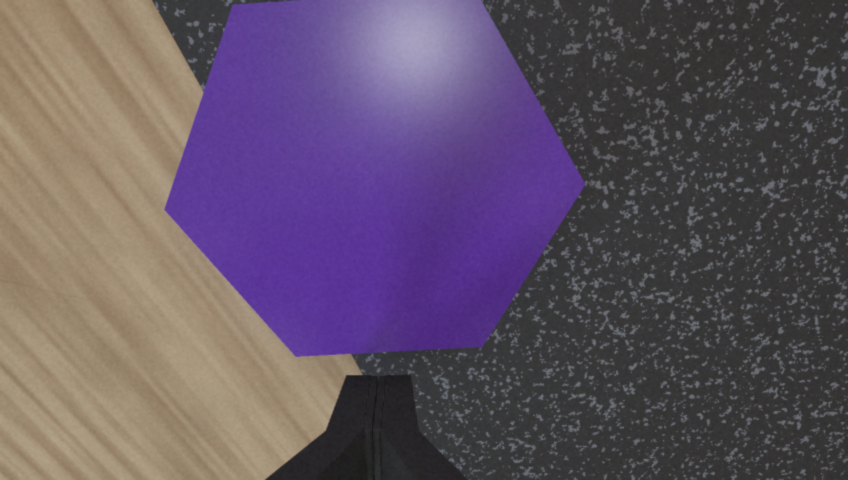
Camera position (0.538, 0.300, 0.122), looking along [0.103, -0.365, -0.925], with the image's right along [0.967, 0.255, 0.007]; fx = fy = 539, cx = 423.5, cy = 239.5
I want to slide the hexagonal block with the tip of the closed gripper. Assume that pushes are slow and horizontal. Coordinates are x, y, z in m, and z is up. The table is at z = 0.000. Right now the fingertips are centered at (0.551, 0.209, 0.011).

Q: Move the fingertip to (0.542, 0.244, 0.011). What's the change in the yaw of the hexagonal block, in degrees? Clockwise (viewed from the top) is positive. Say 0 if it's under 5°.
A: 0

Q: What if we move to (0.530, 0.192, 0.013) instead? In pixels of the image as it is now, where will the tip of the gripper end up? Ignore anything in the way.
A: (284, 442)

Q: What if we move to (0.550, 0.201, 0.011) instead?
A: (370, 429)
